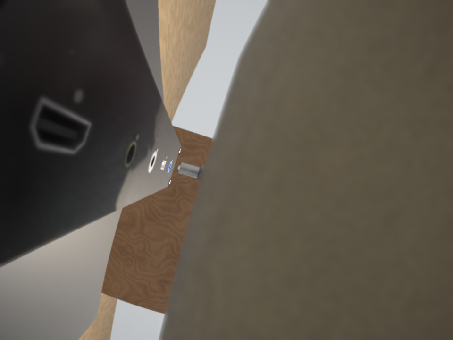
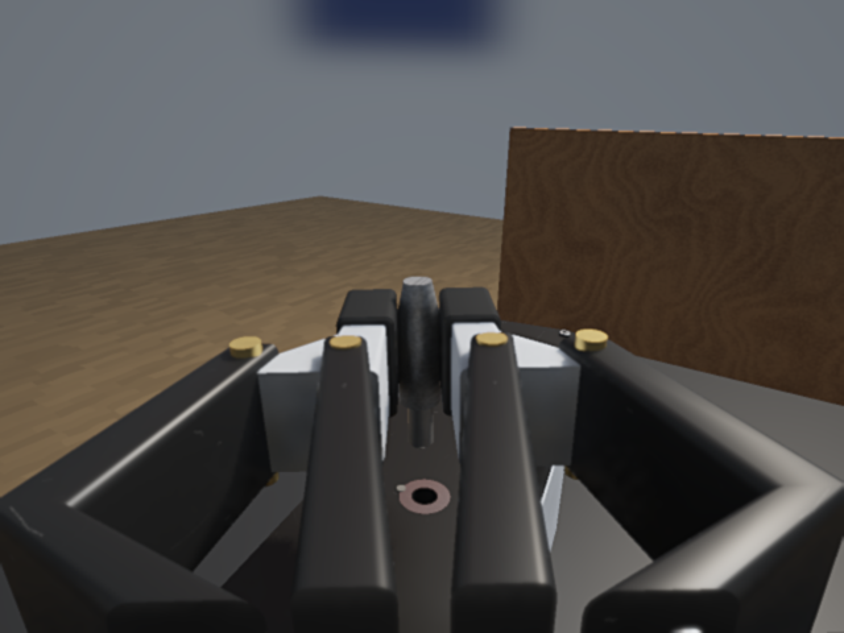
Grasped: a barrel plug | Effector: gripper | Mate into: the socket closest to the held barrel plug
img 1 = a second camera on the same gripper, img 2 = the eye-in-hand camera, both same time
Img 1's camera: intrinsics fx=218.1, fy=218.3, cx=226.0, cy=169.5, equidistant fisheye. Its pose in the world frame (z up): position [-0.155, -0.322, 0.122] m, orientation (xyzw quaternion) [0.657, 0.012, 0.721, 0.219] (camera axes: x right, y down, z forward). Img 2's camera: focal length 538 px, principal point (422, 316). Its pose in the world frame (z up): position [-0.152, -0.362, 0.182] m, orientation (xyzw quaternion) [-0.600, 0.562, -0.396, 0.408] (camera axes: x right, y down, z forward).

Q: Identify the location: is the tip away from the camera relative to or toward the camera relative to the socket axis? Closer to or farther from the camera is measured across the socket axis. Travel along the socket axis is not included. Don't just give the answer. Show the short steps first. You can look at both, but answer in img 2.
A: Img 2: tip at (420, 443), socket at (424, 496)
Img 1: tip at (178, 167), socket at (152, 161)
Let g be the gap along the axis, d the offset away from img 2's camera, and s the offset to the right in img 2
s ≈ -1.1 mm
In img 2 it looks 10.9 mm out along the axis: 0.78 g + 0.63 d = 10.9
In img 1 it looks 13.2 mm out along the axis: 0.98 g + 0.18 d + 0.07 s = 13.2
Solving: g = 13.4 mm, d = 0.7 mm
Answer: Away
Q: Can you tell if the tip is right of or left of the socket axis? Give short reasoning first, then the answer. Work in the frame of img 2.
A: Tip at (420, 443), socket at (424, 496)
Gap along the axis ≈ 13.4 mm
Pushed straight in, it lands at (419, 493)
Its miss has a component of 4.8 px left
Scale that way ≈ 4.38 px/mm
Offset = 4.8 / 4.38 = 1.1 mm
Answer: Left
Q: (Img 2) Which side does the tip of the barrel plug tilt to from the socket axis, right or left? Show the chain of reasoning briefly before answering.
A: Tip at (420, 443)
30 mm back along its center line: (418, 316)
If it were straight, that would be at (423, 316)
The difference has a component of 5.0 px left
At about 4.98 px/mm, that's 5.0 / 4.98 = 1.0 mm
Its back end leans asin(1.0 / 30) = 2° that way, so its tip points right
Answer: Right
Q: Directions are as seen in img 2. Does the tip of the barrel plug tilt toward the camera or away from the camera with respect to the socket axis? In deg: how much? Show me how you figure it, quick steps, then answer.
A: Tip at (420, 443)
30 mm back along its center line: (418, 316)
If it were straight, that would be at (423, 316)
The difference has a component of 0.3 px toward the camera
At about 1.76 px/mm, that's 0.3 / 1.76 = 0.2 mm
Its back end leans asin(0.2 / 30) = 0° that way
Answer: 0°
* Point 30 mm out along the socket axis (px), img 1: (209, 179)
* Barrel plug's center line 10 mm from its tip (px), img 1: (197, 172)
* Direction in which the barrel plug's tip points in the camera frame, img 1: [-0.95, -0.28, -0.12]
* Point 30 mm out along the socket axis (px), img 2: (427, 378)
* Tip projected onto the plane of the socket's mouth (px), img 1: (153, 159)
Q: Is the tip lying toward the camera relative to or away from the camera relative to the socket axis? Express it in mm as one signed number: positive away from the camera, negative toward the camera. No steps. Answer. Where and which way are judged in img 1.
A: +0.4
